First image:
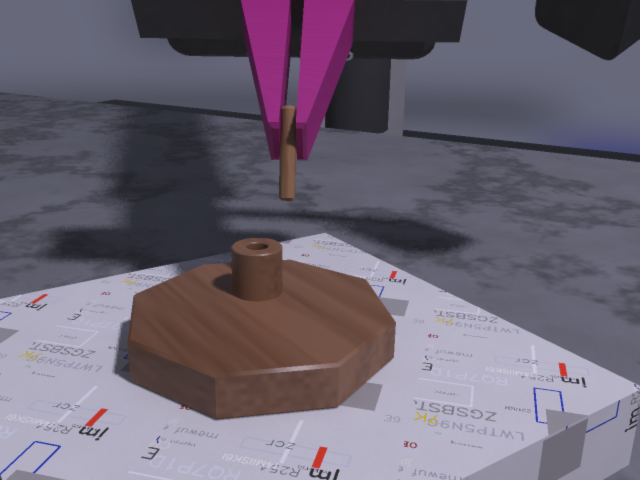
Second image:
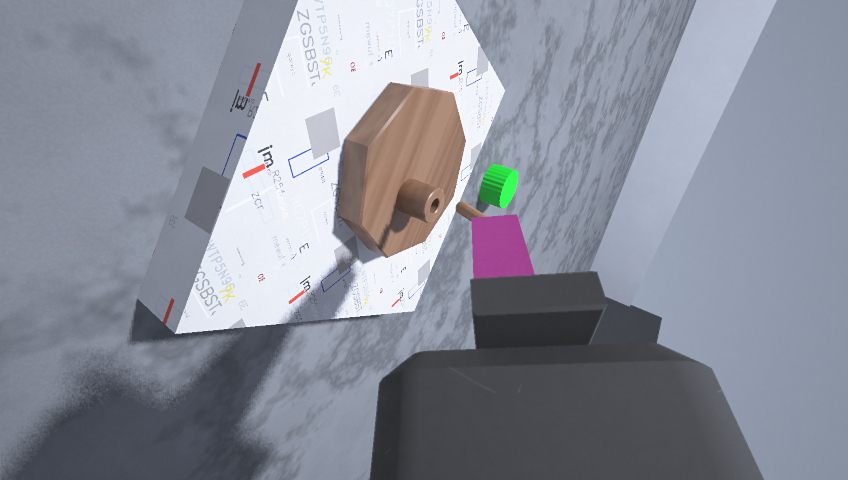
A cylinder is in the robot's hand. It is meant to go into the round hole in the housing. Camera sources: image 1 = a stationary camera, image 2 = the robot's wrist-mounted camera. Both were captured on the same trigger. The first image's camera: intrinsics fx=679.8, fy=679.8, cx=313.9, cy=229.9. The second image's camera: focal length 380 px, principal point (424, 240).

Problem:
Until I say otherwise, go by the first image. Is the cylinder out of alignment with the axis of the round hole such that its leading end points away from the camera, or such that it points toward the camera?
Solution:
toward

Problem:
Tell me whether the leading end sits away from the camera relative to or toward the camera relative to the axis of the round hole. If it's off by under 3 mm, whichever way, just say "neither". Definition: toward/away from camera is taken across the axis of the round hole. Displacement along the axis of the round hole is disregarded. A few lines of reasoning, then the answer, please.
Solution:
The first image: leading end at (286, 200), round hole at (257, 245)
The second image: leading end at (458, 205), round hole at (435, 206)
Let g be the gap along the axis, d the offset away from the first image's camera, and s the offset to the right in the first image
s ≈ 8.8 mm
In the first image it looks 13.0 mm out along the axis: 0.94 g + 0.34 d - 0.01 s = 13.0
In the second image it looks -3.5 mm across the axis (down is positive): 0.85 d - 0.53 s = -3.5
Solving: g = 13.4 mm, d = 1.4 mm
Final answer: neither

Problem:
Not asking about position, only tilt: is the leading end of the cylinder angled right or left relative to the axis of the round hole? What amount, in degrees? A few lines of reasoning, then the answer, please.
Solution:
Leading end at (286, 200)
20 mm back along its center line: (288, 130)
If it were straight, that would be at (287, 131)
The difference has a component of 2.0 px right
At about 3.53 px/mm, that's 2.0 / 3.53 = 0.6 mm
Its tail end leans asin(0.6 / 20) = 2° that way, so its leading end points left
Final answer: 2° left
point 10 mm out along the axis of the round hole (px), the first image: (256, 213)
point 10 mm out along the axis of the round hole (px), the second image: (455, 214)
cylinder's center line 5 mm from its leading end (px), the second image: (468, 211)
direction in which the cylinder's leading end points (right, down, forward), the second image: [-0.65, -0.51, 0.56]
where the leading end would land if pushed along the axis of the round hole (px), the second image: (429, 194)
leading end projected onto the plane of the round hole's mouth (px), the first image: (286, 244)

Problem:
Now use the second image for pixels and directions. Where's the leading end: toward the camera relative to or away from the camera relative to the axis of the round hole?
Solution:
toward

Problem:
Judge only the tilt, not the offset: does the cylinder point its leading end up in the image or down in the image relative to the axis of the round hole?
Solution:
up

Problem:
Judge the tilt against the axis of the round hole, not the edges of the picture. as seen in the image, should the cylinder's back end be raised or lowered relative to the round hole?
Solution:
it should be raised.

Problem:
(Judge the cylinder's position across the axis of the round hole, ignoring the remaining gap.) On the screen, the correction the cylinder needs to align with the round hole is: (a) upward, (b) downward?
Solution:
(b) downward

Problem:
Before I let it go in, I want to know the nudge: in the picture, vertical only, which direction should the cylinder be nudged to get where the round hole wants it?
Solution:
Down
